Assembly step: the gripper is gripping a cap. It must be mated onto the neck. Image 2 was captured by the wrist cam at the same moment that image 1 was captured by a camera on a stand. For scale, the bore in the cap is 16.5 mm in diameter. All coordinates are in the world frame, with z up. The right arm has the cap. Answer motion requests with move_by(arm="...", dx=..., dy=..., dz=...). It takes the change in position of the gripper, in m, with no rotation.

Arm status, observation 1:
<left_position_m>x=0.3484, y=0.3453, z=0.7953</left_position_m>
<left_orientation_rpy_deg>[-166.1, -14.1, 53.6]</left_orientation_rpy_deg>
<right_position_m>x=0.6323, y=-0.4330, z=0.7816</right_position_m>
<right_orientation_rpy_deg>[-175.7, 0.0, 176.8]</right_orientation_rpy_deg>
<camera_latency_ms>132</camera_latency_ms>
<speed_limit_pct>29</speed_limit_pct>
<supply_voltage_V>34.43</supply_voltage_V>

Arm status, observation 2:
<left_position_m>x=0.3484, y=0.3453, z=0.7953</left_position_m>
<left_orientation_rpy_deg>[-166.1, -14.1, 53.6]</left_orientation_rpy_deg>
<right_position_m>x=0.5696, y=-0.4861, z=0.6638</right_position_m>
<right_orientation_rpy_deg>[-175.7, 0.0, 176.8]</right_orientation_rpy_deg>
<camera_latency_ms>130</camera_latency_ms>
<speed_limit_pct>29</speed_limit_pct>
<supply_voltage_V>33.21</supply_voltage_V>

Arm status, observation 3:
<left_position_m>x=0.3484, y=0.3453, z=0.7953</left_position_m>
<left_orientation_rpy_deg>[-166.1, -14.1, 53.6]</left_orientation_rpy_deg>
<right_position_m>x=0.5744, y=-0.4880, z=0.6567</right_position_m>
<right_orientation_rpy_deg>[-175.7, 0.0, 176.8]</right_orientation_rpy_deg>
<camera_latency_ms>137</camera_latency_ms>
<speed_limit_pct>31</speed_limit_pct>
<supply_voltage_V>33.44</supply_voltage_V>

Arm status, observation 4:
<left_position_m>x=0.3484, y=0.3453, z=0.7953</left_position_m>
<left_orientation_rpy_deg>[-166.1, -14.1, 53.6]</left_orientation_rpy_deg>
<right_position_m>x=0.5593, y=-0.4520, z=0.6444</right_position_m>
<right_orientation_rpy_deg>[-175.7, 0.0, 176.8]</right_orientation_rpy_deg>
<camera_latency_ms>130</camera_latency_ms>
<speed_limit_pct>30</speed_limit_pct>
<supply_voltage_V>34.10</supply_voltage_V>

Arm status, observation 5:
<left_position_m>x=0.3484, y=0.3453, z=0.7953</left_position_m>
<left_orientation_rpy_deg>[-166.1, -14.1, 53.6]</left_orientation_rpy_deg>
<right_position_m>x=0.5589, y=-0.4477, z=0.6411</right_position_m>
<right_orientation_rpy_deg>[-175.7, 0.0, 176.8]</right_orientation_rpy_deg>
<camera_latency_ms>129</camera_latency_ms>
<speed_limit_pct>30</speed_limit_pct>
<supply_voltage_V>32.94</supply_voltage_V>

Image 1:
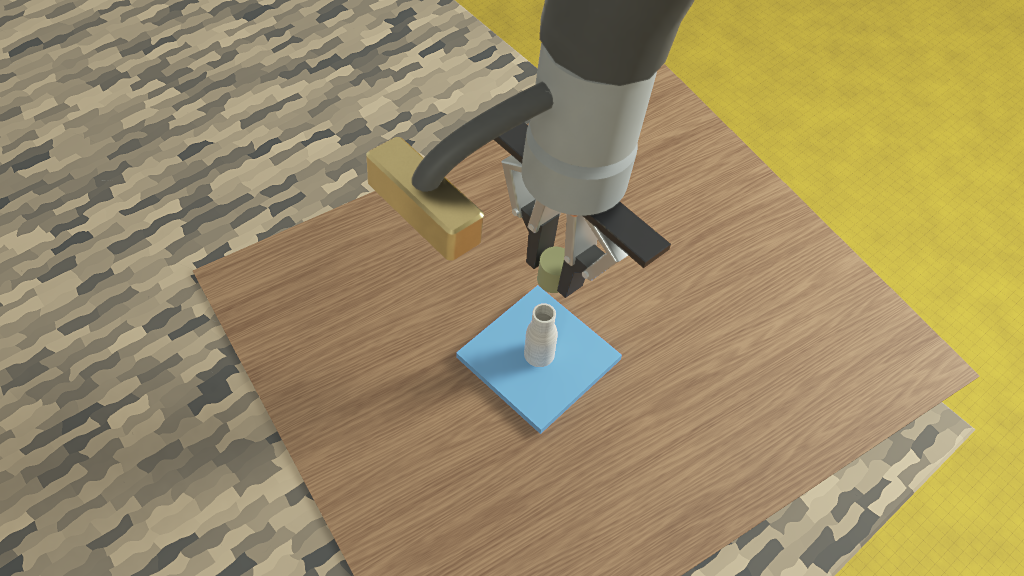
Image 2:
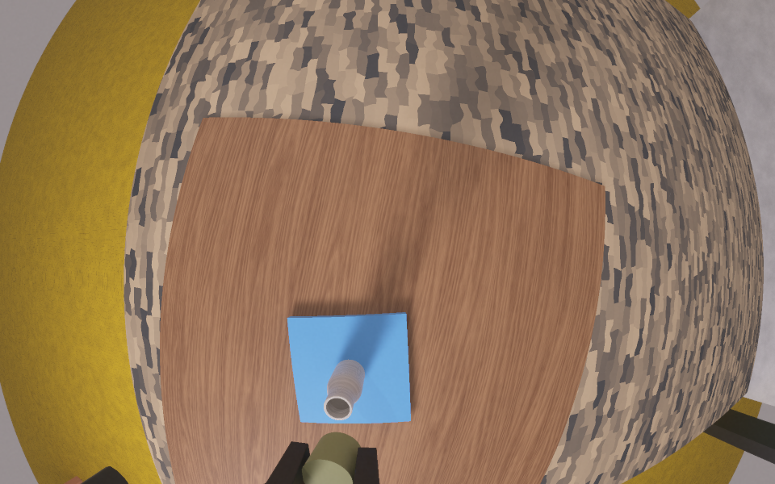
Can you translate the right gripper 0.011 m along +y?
move_by(arm="right", dx=0.0000, dy=0.0110, dz=0.0000)

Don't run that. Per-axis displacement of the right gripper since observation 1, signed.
x=-0.0734, y=-0.0147, z=-0.1405
